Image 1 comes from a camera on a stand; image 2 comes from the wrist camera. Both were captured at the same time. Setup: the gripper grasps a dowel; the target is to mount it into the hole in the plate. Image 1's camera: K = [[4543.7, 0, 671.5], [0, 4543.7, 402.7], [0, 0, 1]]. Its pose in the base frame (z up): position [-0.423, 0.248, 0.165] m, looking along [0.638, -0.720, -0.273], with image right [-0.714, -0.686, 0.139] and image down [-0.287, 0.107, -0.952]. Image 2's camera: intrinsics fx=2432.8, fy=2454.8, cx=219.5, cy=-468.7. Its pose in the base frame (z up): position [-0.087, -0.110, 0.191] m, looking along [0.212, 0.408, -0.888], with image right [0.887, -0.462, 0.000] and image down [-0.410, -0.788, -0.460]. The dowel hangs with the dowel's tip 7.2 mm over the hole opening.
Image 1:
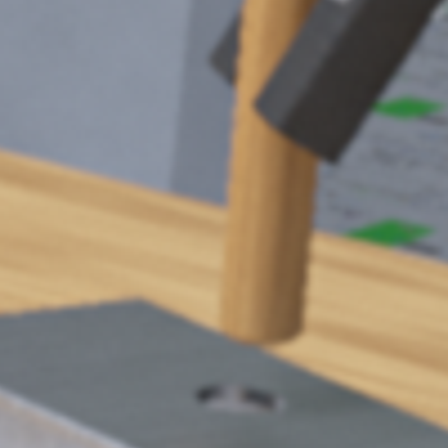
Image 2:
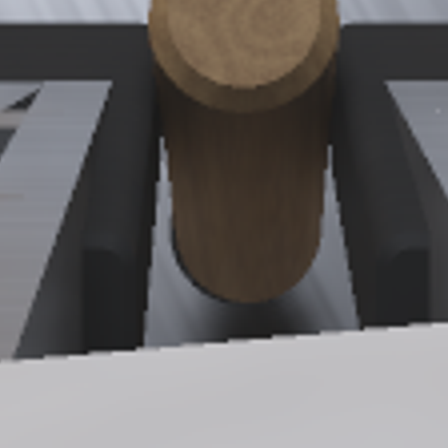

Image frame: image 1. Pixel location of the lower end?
(260, 336)

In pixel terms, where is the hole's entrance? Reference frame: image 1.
(239, 399)

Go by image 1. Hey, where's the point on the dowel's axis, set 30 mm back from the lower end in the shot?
(283, 71)

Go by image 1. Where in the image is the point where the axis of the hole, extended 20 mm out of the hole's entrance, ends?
(260, 224)

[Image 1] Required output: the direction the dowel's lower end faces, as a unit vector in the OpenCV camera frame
[-0.11, 0.95, 0.30]

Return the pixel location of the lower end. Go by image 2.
(248, 230)

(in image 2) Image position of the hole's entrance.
(242, 229)

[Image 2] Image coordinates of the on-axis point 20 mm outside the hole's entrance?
(245, 160)

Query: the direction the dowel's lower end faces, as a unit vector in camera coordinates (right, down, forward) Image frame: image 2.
[0.02, 0.49, 0.87]

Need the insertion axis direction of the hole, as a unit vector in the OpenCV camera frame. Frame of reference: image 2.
[0.00, 0.46, 0.89]

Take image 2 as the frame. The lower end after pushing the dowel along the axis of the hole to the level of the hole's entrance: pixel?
(247, 252)

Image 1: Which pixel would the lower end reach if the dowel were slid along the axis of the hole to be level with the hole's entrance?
(252, 398)

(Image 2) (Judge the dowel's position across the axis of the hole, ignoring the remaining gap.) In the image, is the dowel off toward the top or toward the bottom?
Bottom

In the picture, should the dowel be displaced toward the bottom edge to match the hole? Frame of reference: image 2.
No

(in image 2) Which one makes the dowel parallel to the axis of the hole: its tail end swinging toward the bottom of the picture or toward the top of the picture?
down

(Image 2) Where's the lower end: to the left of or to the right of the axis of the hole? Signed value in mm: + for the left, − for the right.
-0.3

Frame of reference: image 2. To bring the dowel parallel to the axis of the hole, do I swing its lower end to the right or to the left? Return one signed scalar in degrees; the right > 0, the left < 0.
-1

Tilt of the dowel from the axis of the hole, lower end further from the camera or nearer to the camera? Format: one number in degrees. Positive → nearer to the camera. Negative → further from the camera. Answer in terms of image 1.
-1

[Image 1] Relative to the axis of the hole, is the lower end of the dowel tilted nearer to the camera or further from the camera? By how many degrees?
further, 1°
